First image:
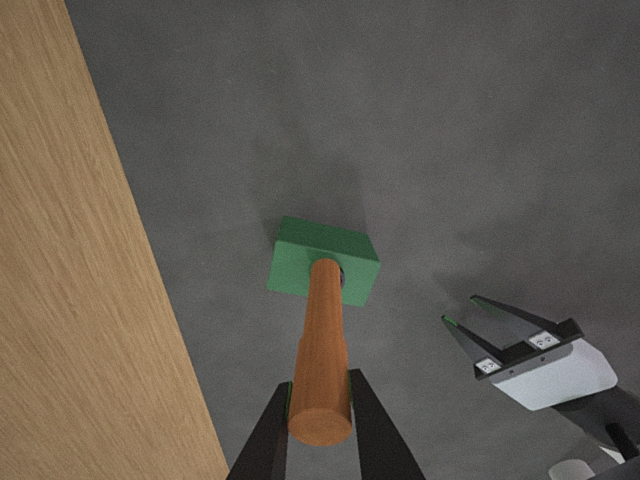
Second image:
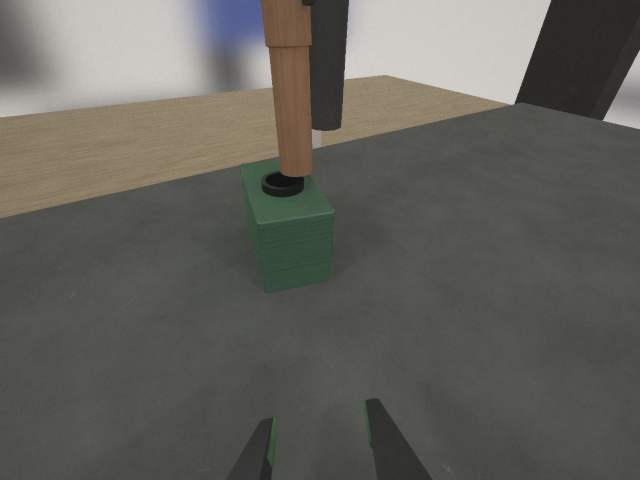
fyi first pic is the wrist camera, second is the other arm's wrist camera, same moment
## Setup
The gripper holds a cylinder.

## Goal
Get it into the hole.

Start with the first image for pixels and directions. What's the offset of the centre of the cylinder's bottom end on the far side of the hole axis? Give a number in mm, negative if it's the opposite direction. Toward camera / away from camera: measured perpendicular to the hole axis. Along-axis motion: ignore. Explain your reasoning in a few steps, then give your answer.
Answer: The first image: tip at (325, 270), hole at (327, 281)
The second image: tip at (296, 170), hole at (282, 179)
Let g be the gap along the axis, d the offset away from the first image's camera, and s the offset to the right in the first image
s ≈ -1.1 mm
In the first image it looks -8.7 mm out along the axis: 0.57 g + 0.82 d = -8.7
In the second image it looks 6.0 mm out along the axis: 0.9 g - 0.22 d - 0.37 s = 6.0
Solving: g = 3.1 mm, d = -12.8 mm
=> -12.8

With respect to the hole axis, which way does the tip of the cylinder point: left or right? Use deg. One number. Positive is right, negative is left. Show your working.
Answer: Tip at (325, 270)
50 mm back along its center line: (323, 312)
If it were straight, that would be at (328, 312)
The difference has a component of 4.9 px left
At about 1.54 px/mm, that's 4.9 / 1.54 = 3.2 mm
Its rear end leans asin(3.2 / 50) = 4° that way, so its tip points right
=> 4
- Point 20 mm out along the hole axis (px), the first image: (328, 295)
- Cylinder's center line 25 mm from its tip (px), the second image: (294, 135)
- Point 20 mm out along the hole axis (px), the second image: (281, 151)
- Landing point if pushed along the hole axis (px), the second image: (296, 174)
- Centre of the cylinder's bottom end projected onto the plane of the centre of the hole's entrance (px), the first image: (325, 268)
